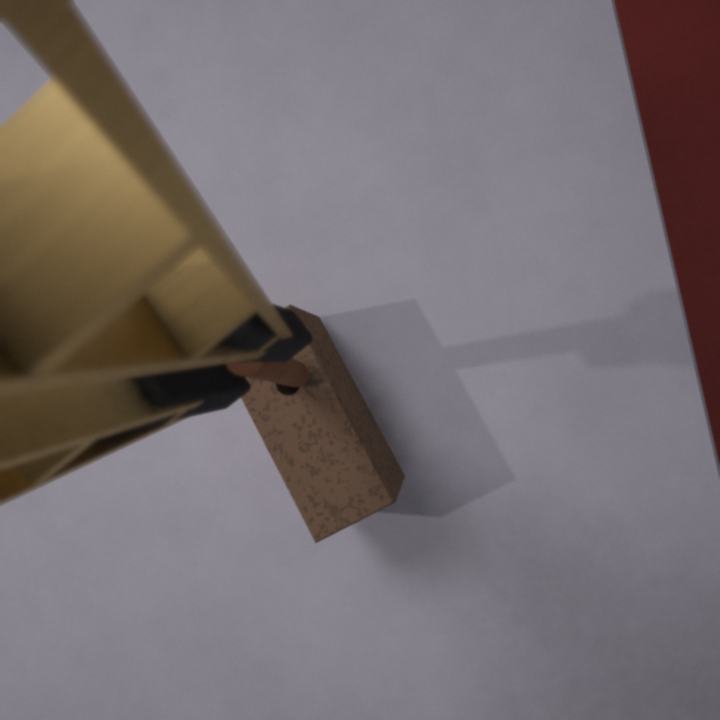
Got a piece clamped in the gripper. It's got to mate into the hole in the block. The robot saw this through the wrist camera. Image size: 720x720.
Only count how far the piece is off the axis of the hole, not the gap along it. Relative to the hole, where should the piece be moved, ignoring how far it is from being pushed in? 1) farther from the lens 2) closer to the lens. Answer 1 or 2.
1

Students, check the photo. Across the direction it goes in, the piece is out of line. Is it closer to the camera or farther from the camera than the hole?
Closer

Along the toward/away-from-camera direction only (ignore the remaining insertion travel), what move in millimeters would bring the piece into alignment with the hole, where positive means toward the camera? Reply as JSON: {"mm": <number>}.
{"mm": -4}

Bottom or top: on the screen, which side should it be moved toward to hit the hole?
bottom

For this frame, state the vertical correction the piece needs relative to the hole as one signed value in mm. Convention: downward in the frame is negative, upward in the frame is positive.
-3 mm

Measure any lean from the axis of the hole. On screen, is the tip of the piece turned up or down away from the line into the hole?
down

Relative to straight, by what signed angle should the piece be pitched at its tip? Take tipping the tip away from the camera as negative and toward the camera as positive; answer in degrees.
+6.1°
